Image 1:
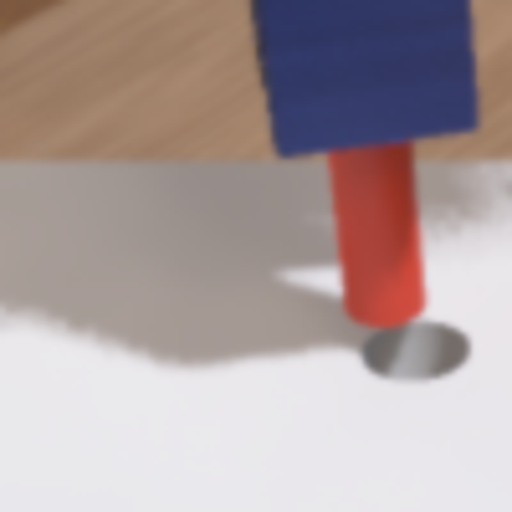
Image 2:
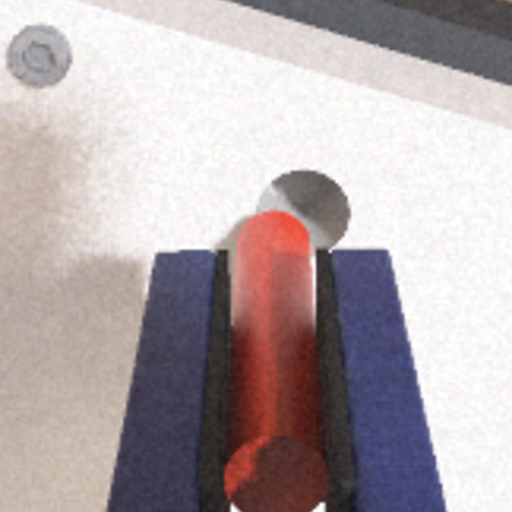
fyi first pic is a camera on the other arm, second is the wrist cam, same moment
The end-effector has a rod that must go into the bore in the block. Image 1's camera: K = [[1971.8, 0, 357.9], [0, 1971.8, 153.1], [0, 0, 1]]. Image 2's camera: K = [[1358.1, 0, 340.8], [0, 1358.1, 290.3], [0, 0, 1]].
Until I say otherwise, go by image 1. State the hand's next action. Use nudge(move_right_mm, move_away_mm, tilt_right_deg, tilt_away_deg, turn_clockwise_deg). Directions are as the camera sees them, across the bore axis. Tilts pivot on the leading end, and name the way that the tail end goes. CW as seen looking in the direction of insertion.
nudge(2.1, -2.7, 0, 0, 0)
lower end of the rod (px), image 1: (385, 304)
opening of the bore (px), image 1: (416, 350)
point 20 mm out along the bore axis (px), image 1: (396, 134)
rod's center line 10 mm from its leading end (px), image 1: (375, 199)
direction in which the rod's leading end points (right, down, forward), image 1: [0.09, 0.88, 0.46]
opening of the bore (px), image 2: (303, 214)
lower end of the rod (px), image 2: (273, 244)
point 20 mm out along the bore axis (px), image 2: (309, 300)
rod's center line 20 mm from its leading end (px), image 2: (274, 337)
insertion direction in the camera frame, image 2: [-0.05, -0.41, 0.91]
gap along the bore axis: 3.0 mm
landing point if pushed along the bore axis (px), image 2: (273, 233)
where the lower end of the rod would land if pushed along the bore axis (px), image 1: (388, 335)
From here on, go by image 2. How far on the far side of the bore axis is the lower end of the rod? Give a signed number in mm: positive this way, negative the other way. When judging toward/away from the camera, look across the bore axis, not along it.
1.8
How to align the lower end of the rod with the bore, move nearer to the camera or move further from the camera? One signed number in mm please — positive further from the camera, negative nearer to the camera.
-1.8
